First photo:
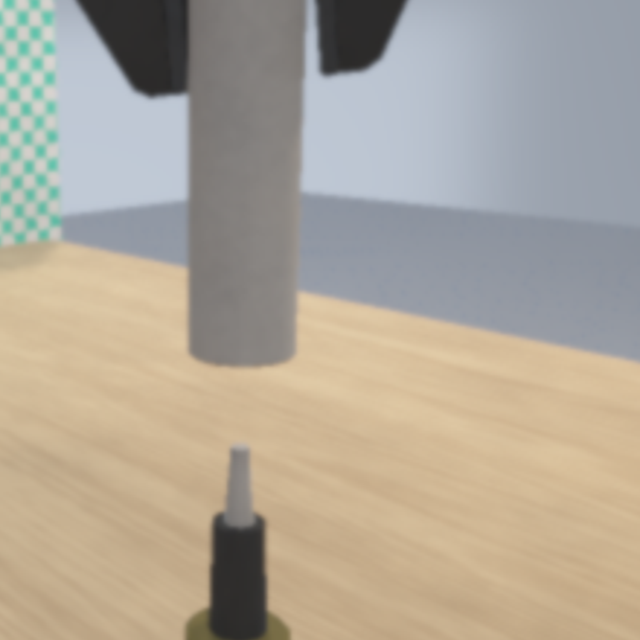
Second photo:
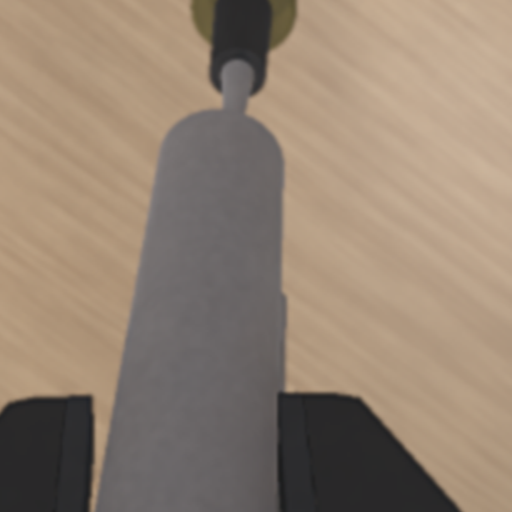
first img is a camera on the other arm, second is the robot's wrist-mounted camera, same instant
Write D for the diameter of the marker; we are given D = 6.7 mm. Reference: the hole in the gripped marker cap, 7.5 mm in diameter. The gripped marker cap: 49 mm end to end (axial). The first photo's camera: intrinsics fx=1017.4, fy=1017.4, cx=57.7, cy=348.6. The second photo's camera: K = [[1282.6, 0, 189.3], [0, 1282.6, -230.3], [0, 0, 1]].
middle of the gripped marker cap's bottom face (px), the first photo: (241, 354)
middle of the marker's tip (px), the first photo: (240, 446)
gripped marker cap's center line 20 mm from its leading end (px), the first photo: (244, 158)
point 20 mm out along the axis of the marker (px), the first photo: (242, 267)
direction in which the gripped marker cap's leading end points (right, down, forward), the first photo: [0.03, 0.97, 0.25]
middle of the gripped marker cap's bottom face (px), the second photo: (221, 161)
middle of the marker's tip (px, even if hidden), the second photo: (233, 122)
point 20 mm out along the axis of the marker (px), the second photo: (220, 259)
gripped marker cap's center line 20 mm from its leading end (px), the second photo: (204, 326)
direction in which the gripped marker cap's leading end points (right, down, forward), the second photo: [0.08, -0.31, 0.95]
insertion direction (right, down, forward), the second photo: [0.08, -0.30, 0.95]
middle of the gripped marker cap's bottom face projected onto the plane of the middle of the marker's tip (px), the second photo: (228, 90)
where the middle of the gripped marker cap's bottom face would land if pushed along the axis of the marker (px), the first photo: (239, 458)
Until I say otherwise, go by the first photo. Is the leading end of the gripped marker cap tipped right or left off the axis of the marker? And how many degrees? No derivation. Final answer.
0°
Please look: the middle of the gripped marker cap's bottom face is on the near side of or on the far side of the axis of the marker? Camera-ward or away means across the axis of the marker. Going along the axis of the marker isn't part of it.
near side
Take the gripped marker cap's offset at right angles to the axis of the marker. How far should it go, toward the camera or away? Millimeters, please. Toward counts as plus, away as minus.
-4 mm
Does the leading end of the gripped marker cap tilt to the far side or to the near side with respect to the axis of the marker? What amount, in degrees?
near side, 1°
